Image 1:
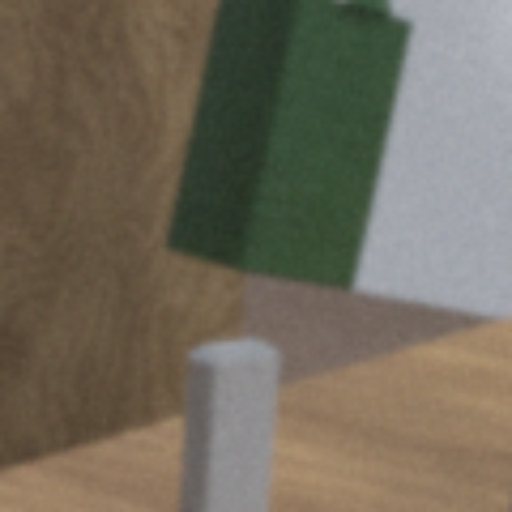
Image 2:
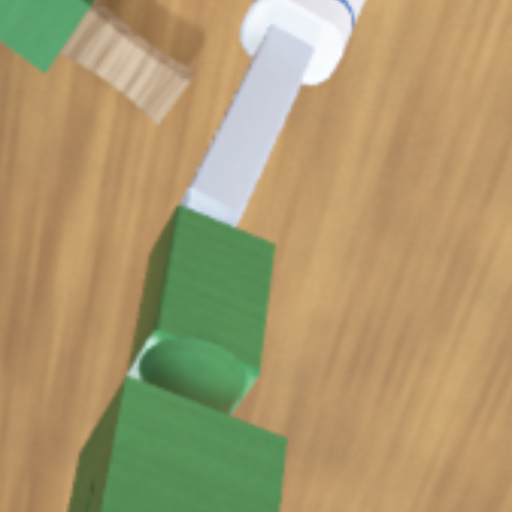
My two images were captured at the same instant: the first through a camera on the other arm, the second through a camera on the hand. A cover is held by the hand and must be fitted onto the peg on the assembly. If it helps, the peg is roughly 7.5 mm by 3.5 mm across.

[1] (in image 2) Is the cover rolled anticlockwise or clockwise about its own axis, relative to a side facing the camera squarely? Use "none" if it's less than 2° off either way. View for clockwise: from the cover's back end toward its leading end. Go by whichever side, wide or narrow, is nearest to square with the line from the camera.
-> Clockwise
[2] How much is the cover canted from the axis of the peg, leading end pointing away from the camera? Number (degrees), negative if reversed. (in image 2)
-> -3
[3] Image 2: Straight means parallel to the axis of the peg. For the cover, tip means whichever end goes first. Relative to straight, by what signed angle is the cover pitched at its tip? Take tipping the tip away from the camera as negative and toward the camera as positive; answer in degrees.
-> +3°
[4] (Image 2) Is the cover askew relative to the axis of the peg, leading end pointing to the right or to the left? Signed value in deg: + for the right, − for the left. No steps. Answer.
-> -11
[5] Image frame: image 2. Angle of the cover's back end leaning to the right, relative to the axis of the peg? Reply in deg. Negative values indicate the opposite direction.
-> 11
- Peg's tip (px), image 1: (234, 344)
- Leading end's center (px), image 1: (259, 270)
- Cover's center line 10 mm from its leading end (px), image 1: (286, 147)
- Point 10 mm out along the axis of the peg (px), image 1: (242, 219)
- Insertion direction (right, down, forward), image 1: [-0.03, 0.94, 0.35]
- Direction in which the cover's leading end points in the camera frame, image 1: [-0.20, 0.94, 0.26]
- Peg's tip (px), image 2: (208, 214)
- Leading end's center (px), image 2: (212, 249)
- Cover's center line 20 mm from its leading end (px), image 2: (194, 363)
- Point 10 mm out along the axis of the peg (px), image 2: (186, 259)
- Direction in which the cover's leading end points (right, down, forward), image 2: [0.16, -0.79, 0.59]
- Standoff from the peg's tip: 5.8 mm
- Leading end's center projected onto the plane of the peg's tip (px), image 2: (224, 222)
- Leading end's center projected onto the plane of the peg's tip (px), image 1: (254, 341)
